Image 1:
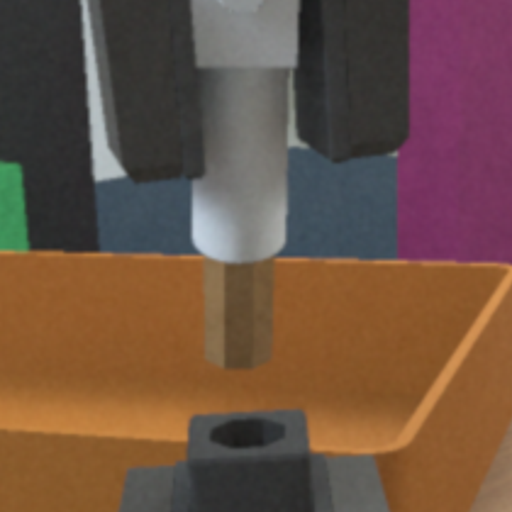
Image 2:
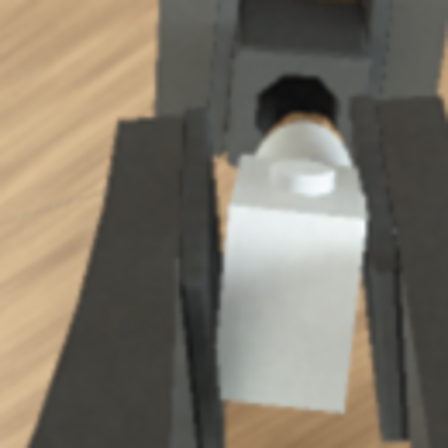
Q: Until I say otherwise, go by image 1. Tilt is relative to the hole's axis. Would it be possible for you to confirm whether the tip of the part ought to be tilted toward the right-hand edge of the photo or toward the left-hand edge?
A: It ought to be tilted toward the right-hand edge.

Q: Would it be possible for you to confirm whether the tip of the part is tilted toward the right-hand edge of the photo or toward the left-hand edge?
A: It is tilted toward the left-hand edge.

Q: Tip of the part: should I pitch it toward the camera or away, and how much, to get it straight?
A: Toward, 9°

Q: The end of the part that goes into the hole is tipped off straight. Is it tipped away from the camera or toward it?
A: away
